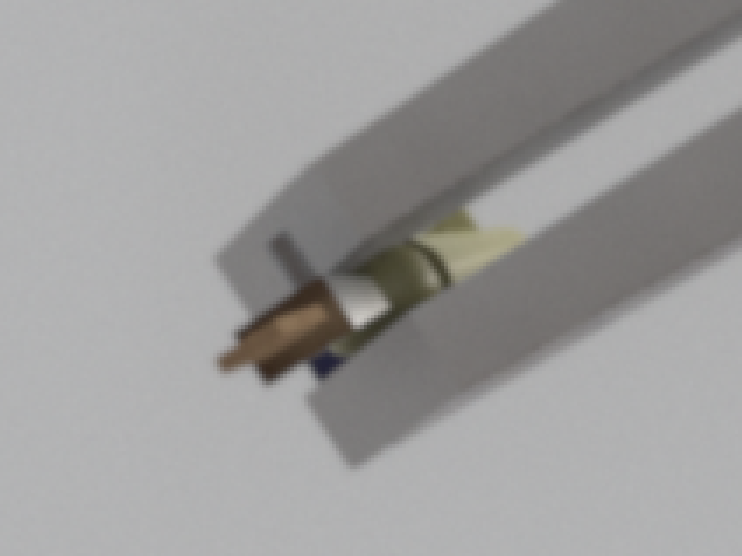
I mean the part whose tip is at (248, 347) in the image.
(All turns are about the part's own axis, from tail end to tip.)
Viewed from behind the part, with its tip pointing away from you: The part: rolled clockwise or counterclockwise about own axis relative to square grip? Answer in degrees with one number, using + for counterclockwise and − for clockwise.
1
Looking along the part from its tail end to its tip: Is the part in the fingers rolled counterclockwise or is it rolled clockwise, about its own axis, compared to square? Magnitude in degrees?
1° counterclockwise
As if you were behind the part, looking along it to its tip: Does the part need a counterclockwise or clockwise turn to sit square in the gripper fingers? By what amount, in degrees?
1° clockwise
